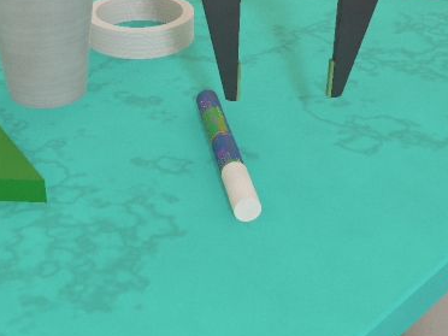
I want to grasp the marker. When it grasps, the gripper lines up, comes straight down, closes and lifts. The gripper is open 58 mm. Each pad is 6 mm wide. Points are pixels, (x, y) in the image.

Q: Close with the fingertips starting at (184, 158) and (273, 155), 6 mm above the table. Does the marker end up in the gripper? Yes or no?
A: Yes
